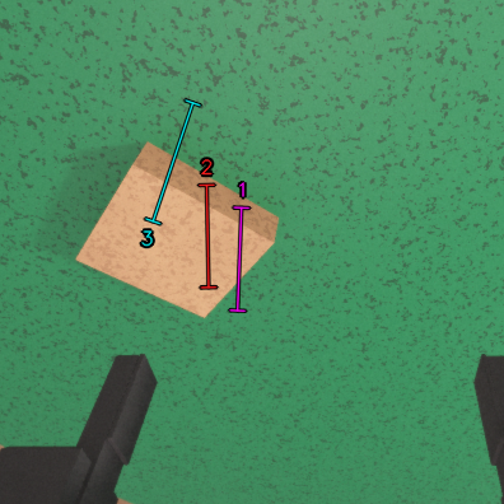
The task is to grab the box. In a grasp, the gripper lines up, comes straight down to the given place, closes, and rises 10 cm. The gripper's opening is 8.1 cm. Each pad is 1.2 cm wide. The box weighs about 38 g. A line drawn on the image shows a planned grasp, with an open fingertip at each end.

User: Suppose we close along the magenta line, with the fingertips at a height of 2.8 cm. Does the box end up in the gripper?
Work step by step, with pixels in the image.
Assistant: Open fingertips: (237, 310) and (241, 207)
Way in: clear.
Between the pads: nothing. They close 0.5 cm short of it.
Answer: No.
